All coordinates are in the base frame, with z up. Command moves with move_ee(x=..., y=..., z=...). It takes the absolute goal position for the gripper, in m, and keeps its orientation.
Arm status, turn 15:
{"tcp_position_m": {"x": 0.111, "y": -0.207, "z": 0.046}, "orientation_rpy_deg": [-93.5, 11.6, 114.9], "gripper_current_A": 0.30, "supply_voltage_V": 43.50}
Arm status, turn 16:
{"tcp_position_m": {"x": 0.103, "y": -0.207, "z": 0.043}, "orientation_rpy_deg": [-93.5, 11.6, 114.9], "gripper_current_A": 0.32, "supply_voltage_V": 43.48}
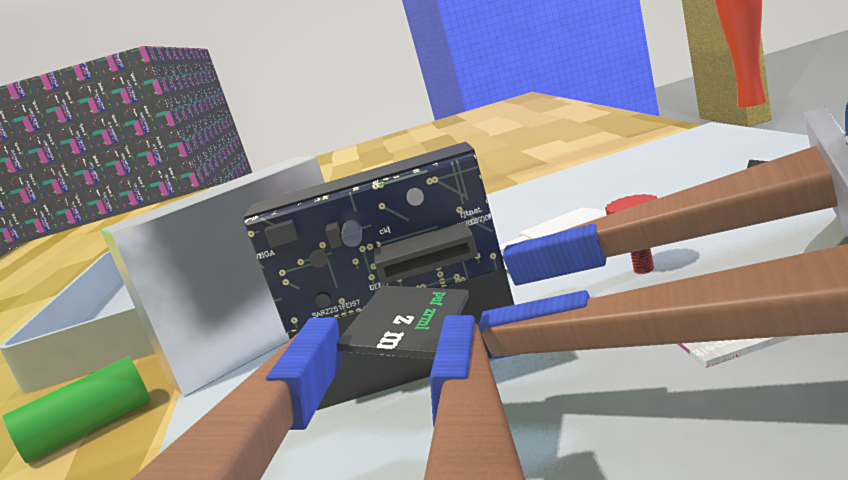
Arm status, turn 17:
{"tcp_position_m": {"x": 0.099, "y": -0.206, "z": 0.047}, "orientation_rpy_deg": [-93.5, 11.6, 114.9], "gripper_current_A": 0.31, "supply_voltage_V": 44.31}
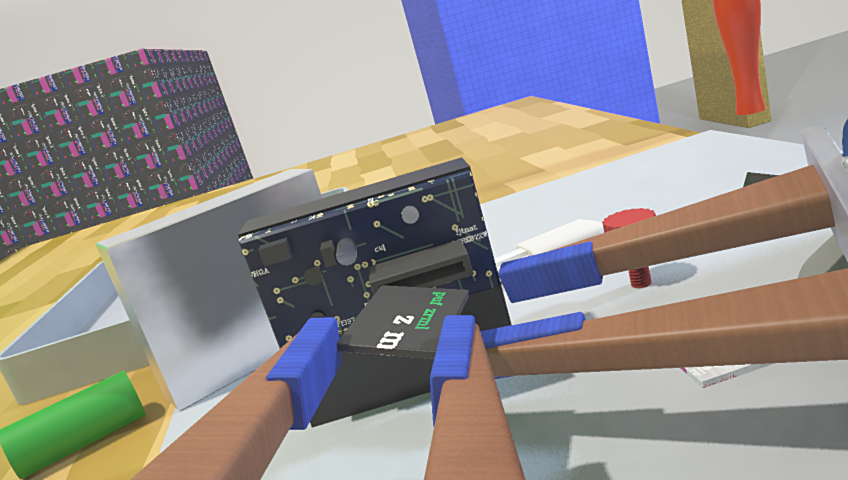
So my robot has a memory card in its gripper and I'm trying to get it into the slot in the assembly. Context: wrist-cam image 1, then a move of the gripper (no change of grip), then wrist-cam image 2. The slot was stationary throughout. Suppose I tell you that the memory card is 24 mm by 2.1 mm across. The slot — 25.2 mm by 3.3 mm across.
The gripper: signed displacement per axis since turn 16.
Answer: {"x": -0.004, "y": 0.001, "z": 0.004}
